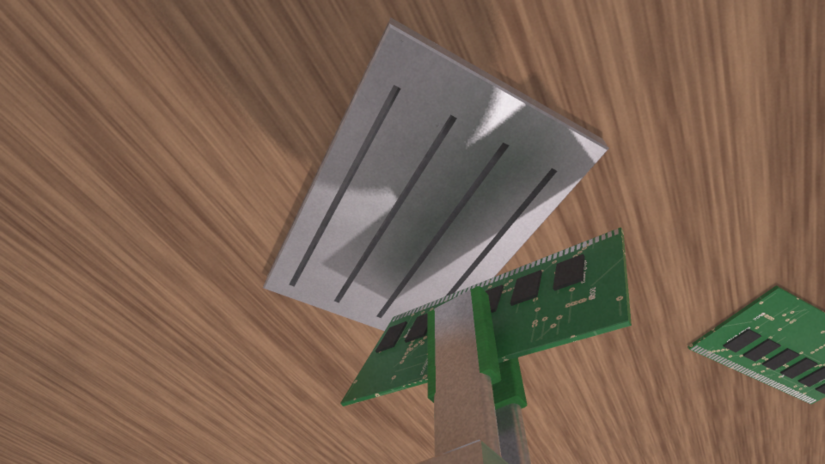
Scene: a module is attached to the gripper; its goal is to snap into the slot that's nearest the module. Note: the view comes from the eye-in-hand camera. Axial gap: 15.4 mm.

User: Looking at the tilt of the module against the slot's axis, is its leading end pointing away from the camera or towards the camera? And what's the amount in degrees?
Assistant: 13.2° away
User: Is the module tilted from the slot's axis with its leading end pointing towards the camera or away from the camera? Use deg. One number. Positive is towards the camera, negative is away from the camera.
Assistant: -13.2
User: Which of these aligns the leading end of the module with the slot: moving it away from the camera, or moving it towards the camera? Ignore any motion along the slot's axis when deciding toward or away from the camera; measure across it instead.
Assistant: away
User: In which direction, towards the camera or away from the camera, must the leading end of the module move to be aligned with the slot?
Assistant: away
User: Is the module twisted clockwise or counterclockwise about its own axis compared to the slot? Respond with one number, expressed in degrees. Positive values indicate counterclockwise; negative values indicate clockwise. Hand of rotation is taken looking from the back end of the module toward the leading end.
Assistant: -23.9
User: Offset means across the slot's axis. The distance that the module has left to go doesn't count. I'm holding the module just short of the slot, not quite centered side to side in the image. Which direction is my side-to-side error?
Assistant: Rightward.
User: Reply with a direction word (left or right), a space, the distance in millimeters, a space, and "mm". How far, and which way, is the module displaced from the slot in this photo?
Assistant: right 4.2 mm
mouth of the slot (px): (477, 262)
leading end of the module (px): (491, 280)
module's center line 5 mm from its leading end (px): (488, 287)
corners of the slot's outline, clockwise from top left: (548, 171), (554, 174), (422, 330), (417, 328)
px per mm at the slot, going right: 2.6
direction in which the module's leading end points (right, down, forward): [0.34, -0.45, 0.83]
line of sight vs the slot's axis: 42.1°
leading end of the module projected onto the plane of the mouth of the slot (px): (486, 252)
